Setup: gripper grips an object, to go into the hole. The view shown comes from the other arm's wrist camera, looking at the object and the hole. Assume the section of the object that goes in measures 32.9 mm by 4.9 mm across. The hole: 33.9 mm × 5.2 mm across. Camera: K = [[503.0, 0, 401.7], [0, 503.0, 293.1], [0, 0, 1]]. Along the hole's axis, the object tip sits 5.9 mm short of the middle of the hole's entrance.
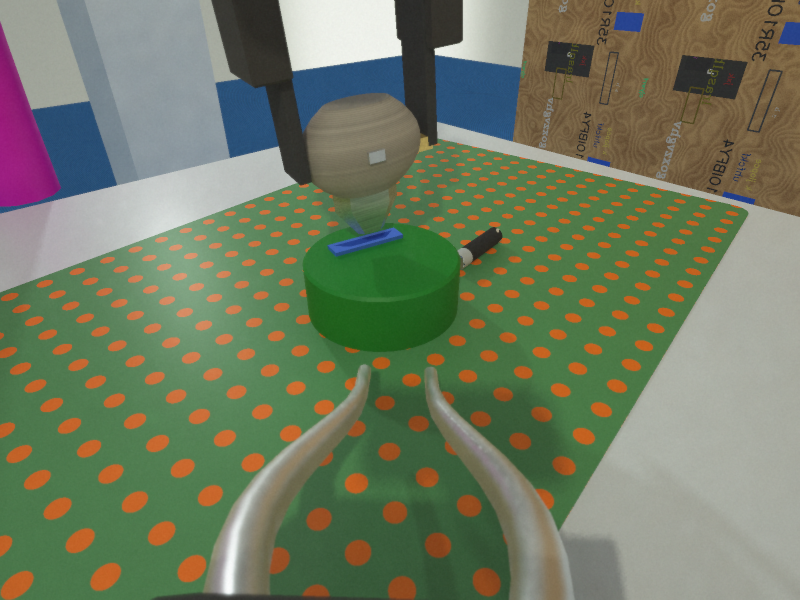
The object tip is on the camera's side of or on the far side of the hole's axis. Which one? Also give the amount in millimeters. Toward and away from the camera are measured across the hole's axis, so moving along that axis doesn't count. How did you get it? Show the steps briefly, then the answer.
Tip at (372, 230), hole at (366, 239)
Gap along the axis ≈ 5.9 mm
Pushed straight in, it lands at (372, 241)
Its miss has a component of 1.9 px towards the camera
Scale that way ≈ 0.91 px/mm
Offset = 1.9 / 0.91 = 2.1 mm
So: camera's side, 2.1 mm
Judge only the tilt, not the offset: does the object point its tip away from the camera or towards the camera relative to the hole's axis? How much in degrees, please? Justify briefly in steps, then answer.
Tip at (372, 230)
50 mm back along its center line: (359, 132)
If it were straight, that would be at (367, 129)
The difference has a component of 2.1 px towards the camera
At about 0.63 px/mm, that's 2.1 / 0.63 = 3.3 mm
Its back end leans asin(3.3 / 50) = 4° that way, so its tip points away from the camera
So: away, 4 deg
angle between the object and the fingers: 0 deg
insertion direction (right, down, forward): [0.00, 0.84, 0.55]
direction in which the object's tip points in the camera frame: [0.07, 0.79, 0.61]
